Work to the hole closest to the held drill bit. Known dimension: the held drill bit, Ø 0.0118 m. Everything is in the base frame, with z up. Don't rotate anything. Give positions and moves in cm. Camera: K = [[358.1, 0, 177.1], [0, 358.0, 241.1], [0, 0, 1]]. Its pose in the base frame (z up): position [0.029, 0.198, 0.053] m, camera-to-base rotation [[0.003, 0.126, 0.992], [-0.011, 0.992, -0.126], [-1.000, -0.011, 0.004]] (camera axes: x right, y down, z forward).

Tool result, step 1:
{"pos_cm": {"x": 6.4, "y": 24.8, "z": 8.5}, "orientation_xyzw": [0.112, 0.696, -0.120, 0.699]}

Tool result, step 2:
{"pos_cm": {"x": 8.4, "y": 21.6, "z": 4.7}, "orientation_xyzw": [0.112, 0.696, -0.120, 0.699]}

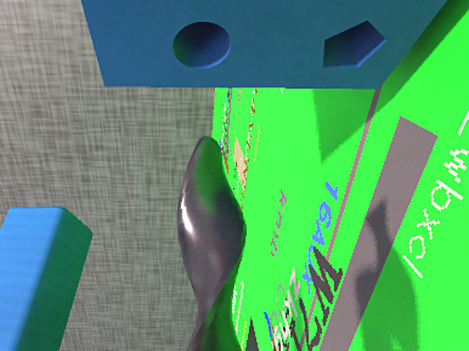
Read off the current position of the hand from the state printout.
{"x": 8.4, "y": 21.6, "z": 4.7}
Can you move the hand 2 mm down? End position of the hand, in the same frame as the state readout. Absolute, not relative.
{"x": 8.4, "y": 21.6, "z": 4.5}
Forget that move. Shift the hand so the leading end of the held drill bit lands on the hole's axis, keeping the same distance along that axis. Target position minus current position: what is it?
{"x": 0.0, "y": 0.0, "z": 0.1}
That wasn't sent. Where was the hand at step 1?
{"x": 6.4, "y": 24.8, "z": 8.5}
